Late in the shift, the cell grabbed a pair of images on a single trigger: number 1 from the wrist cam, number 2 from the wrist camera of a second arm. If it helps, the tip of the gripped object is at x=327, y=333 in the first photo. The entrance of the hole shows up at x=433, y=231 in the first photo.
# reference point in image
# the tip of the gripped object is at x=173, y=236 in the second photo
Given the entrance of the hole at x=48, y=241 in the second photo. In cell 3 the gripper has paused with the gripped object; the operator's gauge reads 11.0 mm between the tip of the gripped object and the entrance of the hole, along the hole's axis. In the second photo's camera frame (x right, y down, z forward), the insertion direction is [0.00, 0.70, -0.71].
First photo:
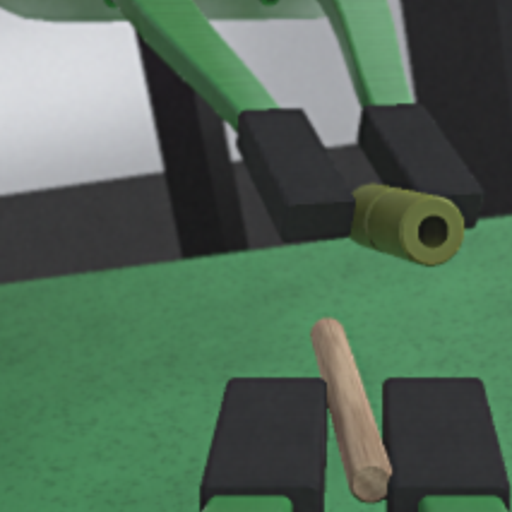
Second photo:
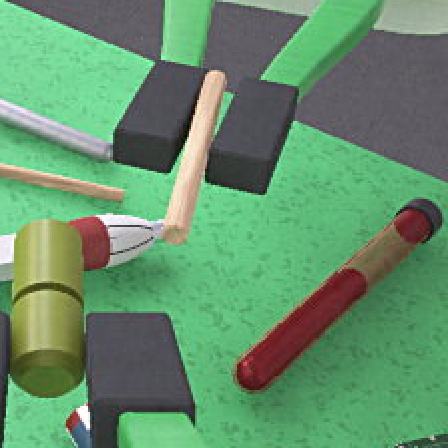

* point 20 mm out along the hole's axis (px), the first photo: x=501, y=249
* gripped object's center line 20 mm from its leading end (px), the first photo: x=342, y=386
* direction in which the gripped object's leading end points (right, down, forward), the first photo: [-0.09, -0.25, 0.96]
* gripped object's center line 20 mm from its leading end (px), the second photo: x=194, y=161
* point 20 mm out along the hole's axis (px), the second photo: x=48, y=146
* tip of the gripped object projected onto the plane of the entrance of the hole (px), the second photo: x=179, y=291
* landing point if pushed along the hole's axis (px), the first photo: x=299, y=318
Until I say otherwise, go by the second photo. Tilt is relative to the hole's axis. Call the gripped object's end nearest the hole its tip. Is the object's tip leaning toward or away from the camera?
It's leaning toward the camera.
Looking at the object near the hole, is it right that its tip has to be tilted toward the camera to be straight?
No
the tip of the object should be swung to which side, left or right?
right
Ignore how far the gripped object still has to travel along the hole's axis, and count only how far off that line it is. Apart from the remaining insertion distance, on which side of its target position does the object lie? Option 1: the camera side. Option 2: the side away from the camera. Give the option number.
2
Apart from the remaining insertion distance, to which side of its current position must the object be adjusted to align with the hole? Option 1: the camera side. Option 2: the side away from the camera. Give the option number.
1
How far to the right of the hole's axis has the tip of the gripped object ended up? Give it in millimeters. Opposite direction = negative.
17.9
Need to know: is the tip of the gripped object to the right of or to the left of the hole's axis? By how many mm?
17.9 mm right
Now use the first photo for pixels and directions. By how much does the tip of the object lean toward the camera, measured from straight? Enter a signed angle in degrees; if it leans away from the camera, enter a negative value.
-11.0°
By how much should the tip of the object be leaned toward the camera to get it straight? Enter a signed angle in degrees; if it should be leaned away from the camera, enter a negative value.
11.0°
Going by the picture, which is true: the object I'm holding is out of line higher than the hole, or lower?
lower
